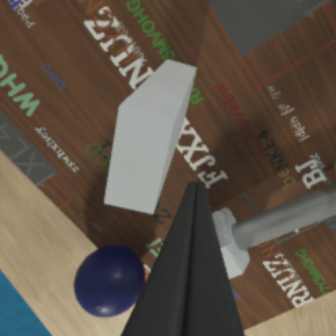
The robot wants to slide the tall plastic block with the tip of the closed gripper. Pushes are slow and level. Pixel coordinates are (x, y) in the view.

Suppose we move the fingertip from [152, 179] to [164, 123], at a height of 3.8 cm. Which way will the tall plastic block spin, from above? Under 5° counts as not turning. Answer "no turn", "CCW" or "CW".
no turn
